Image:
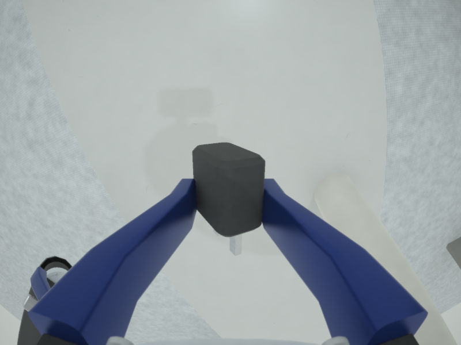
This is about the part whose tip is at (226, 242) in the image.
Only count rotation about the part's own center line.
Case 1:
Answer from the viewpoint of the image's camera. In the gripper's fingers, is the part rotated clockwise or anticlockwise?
anticlockwise
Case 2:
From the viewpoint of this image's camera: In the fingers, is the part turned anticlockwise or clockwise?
anticlockwise
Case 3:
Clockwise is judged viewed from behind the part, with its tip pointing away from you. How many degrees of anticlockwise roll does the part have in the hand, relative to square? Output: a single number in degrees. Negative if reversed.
27.8
